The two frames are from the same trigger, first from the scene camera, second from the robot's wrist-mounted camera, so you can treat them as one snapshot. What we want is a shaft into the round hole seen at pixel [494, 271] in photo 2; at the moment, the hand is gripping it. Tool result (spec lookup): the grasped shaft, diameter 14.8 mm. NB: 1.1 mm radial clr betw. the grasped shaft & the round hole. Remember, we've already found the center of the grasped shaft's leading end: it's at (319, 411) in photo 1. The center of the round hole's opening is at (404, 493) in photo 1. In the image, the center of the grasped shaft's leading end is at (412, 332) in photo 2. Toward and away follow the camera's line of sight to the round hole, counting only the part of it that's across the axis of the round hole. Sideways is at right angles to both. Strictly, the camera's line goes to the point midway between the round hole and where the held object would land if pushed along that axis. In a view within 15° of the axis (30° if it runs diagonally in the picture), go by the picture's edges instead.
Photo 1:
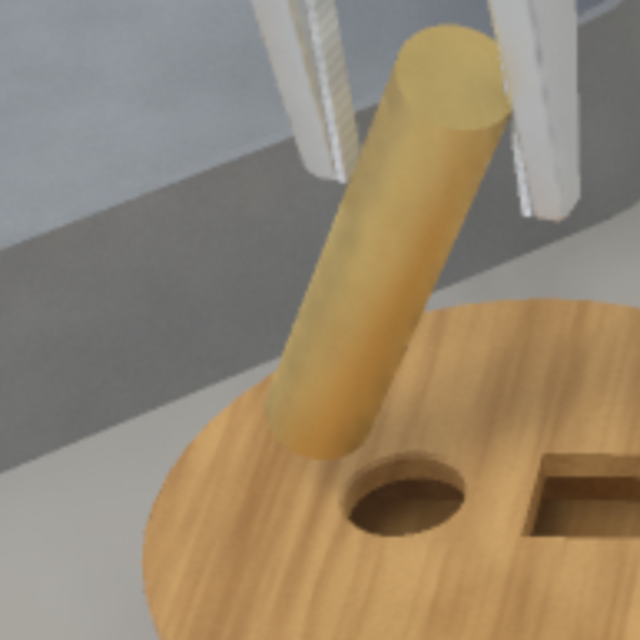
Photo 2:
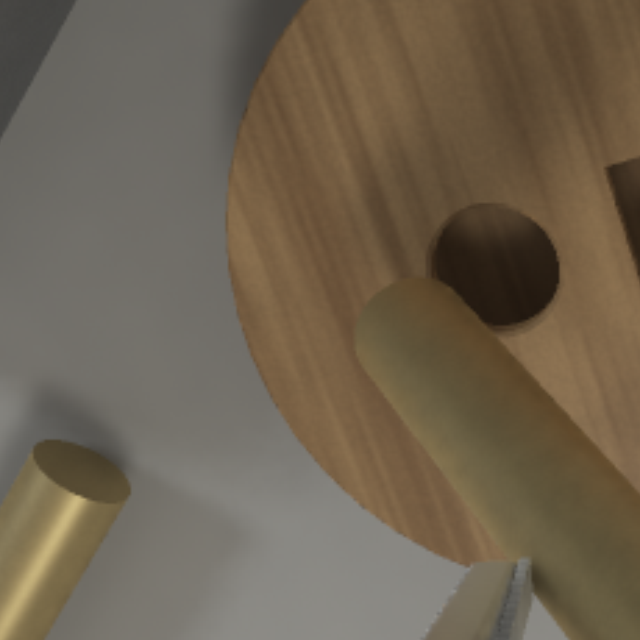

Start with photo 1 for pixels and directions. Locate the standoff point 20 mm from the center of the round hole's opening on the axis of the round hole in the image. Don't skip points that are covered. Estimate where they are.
(384, 378)
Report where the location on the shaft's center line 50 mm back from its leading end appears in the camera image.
(399, 219)
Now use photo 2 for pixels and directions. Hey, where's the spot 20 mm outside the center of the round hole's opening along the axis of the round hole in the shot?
(473, 309)
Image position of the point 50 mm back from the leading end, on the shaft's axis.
(577, 531)
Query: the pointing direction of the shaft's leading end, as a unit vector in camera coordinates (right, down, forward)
[-0.47, -0.48, 0.74]
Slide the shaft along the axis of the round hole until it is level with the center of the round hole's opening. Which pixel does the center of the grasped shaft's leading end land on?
(432, 301)
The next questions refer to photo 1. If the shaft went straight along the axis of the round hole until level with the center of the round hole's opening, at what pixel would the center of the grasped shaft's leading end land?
(336, 500)
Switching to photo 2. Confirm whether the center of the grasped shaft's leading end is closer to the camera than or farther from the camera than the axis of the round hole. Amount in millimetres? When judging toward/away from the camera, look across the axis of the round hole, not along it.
farther, 8 mm
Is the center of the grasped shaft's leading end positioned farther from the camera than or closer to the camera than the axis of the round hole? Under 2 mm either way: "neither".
farther
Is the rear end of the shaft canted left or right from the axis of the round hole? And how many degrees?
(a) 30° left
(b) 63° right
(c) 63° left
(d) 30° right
d
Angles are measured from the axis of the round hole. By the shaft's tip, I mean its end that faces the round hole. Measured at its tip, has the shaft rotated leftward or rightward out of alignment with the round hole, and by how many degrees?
Leftward, 30°
